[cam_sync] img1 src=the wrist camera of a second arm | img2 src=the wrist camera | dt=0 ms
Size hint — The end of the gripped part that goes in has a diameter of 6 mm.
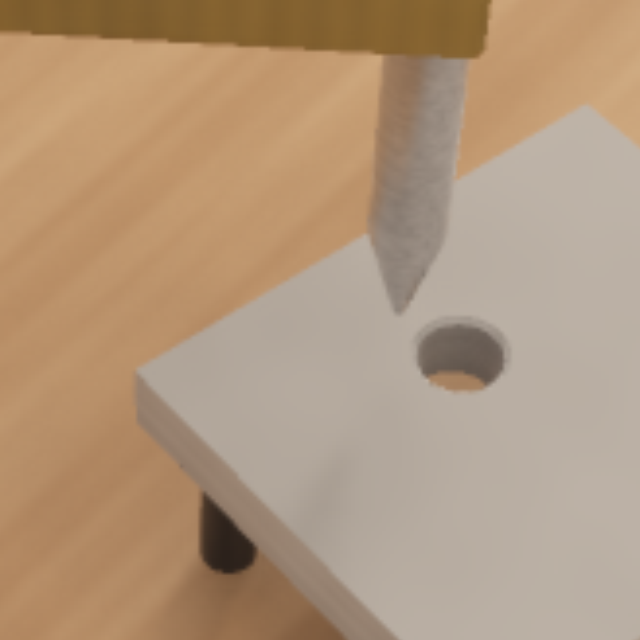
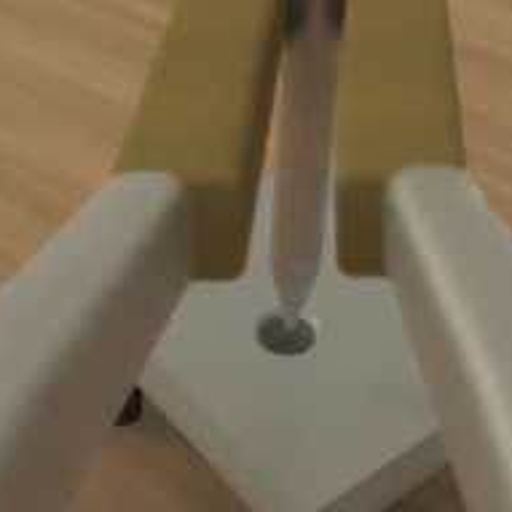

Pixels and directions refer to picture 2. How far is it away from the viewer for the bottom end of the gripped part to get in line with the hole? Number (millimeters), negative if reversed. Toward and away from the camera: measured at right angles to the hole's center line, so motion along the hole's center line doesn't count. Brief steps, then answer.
Picture 2: tip at (289, 328), hole at (287, 331)
Picture 1: tip at (398, 310), hole at (460, 353)
Let g be the gap along the axis, d the offset away from picture 2's camera, and s the offset to the right in picture 2
s ≈ 0.2 mm
In picture 2 it looks 0.3 mm out along the axis: 0.76 g + 0.65 d = 0.3
In picture 1 it looks -5.2 mm across the axis (right is positive): 1.0 d + 0.1 s = -5.2
Solving: g = 4.9 mm, d = -5.2 mm
So: 5.2
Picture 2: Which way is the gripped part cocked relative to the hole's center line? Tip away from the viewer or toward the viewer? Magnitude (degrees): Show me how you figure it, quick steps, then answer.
Tip at (289, 328)
30 mm back along its center line: (309, 91)
If it were straight, that would be at (308, 91)
The difference has a component of 0.0 px toward the viewer
At about 4.97 px/mm, that's 0.0 / 4.97 = 0.0 mm
Its upper end leans asin(0.0 / 30) = 0° that way
So: 0°
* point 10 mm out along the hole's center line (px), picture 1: (473, 266)
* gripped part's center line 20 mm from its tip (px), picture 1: (419, 119)
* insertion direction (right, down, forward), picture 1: [0.02, 0.52, 0.85]
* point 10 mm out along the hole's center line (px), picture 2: (293, 260)
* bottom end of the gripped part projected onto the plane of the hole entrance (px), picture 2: (286, 363)
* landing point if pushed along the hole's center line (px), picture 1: (393, 352)
